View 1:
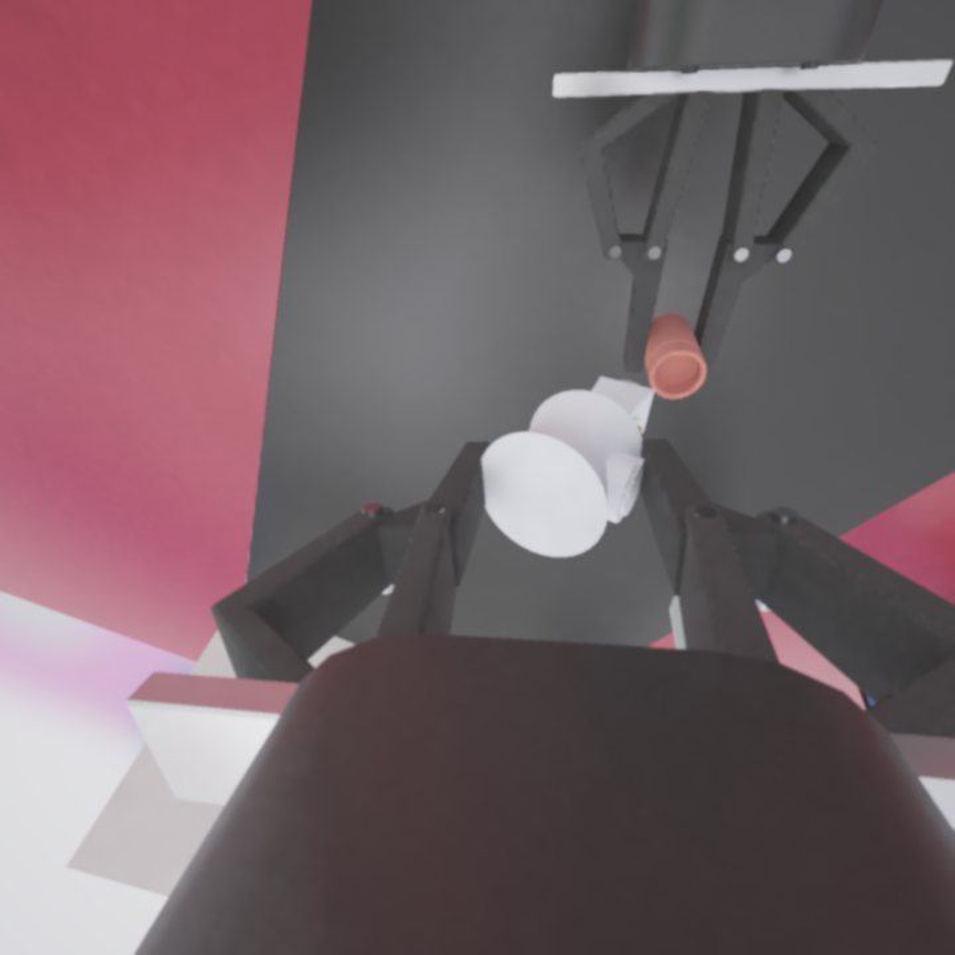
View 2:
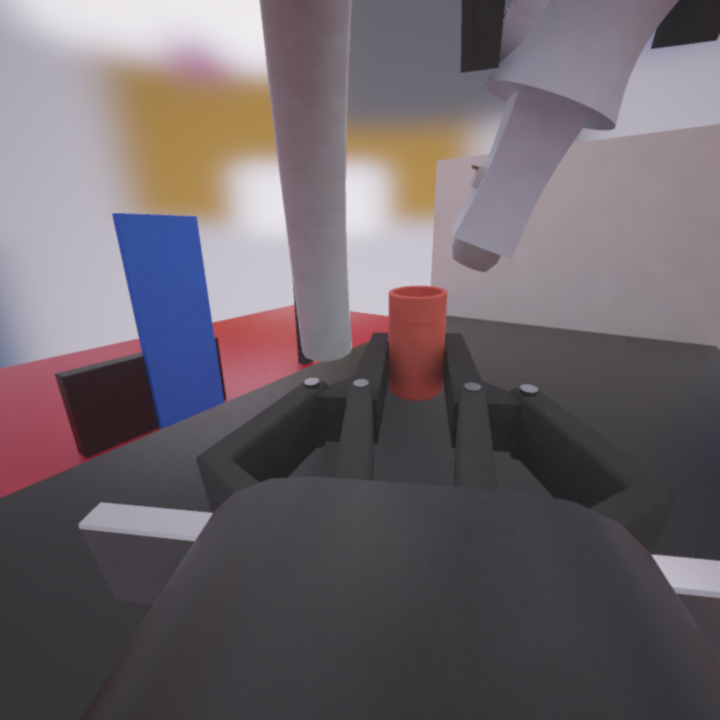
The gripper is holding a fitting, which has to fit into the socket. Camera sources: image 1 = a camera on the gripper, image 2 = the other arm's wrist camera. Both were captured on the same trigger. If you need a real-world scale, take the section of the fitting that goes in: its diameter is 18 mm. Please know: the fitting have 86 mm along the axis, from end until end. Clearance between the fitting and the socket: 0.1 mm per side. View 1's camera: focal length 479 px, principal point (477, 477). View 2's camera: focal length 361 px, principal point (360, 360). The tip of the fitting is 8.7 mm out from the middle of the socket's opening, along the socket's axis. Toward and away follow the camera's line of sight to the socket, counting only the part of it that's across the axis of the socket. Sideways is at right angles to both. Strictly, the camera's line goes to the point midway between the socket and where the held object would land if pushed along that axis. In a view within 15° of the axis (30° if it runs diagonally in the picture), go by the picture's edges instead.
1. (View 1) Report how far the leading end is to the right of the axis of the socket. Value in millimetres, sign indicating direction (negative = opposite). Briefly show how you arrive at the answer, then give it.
Leading end at (628, 397), socket at (677, 375)
Gap along the axis ≈ 8.7 mm
Pushed straight in, it lands at (627, 387)
Its miss has a component of 51.8 px left
Scale that way ≈ 2.54 px/mm
Offset = 51.8 / 2.54 = 20.4 mm
Answer: -20.4

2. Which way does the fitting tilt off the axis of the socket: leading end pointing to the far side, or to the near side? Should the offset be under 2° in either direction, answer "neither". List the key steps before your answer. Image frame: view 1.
Leading end at (628, 397)
50 mm back along its center line: (584, 446)
If it were straight, that would be at (636, 471)
The difference has a component of 28.1 px to the near side
At about 2.37 px/mm, that's 28.1 / 2.37 = 11.9 mm
Its rear end leans asin(11.9 / 50) = 14° that way, so its leading end points to the far side
Answer: far side
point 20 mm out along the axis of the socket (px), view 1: (684, 399)
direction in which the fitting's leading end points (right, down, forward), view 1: [0.53, -0.45, 0.72]
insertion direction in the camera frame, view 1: [0.18, -0.63, 0.76]
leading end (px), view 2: (469, 263)
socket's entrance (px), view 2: (417, 291)
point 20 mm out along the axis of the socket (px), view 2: (418, 235)
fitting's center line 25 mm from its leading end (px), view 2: (503, 195)
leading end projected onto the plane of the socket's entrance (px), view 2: (467, 286)
